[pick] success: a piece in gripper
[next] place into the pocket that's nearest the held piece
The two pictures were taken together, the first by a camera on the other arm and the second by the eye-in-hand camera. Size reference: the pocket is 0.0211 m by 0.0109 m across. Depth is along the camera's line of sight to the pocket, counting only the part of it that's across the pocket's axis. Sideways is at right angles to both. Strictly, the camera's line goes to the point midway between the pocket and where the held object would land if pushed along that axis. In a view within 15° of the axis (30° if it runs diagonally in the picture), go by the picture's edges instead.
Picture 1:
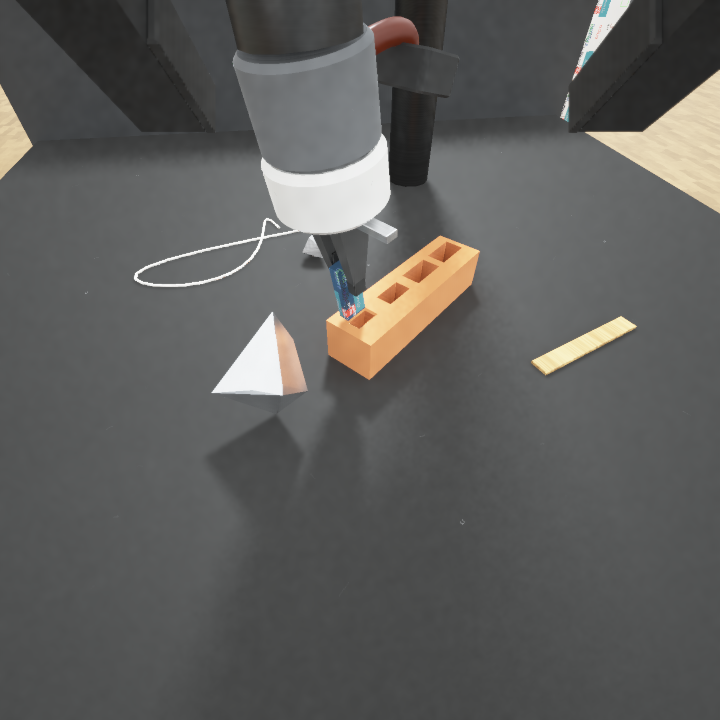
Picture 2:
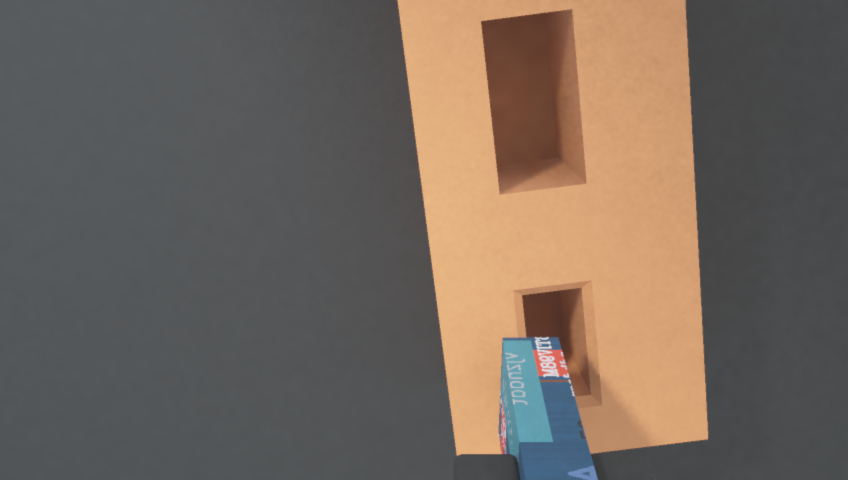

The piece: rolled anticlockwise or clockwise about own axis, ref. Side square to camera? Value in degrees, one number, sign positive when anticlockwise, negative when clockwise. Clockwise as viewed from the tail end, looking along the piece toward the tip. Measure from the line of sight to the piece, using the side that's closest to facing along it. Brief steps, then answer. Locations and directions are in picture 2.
Across its tip, its midline runs from (500, 386) to (554, 386)
Square to the camera, that would run from (500, 390) to (554, 381)
So it's rolled about 12° clockwise
Answer: -12
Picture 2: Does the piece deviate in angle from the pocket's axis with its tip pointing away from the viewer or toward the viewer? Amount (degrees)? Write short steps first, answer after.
If it were straight, the piece would be seen about 25° from end-on
It's seen about 34° from end-on
Its tail end leans 34 - 25 = 9° away from the viewer, so its tip points toward the viewer
Answer: 9° toward
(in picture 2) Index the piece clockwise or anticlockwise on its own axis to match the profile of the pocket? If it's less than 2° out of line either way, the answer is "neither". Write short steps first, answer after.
Across its tip, its midline runs from (500, 386) to (554, 386)
Matched to the pocket, that would run from (500, 388) to (554, 383)
So it's rolled about 7° clockwise
Answer: anticlockwise
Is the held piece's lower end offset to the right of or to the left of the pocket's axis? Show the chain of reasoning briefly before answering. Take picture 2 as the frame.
Tip at (527, 386), pocket at (558, 349)
Gap along the axis ≈ 5.5 mm
Pushed straight in, it lands at (523, 374)
Its miss has a component of 41.5 px to the left
Scale that way ≈ 5.48 px/mm
Offset = 41.5 / 5.48 = 7.6 mm
Answer: left
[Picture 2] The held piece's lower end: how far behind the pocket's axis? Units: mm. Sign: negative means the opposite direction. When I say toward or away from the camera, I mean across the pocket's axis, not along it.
2.2
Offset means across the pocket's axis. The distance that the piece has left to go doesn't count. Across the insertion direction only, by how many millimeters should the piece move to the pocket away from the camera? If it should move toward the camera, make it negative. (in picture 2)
-2.2 mm
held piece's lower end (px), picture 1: (352, 311)
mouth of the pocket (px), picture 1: (362, 317)
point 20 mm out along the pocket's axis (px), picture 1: (362, 298)
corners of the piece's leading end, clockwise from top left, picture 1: (340, 315), (357, 302), (365, 307), (348, 321)
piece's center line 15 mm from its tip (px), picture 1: (350, 298)
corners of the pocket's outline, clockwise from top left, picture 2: (523, 297), (583, 290), (592, 398), (534, 405)
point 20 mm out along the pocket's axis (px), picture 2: (579, 394)
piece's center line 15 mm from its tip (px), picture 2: (537, 438)
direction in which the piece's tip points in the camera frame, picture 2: [0.00, -0.41, 0.91]
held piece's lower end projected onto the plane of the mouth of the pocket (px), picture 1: (352, 316)
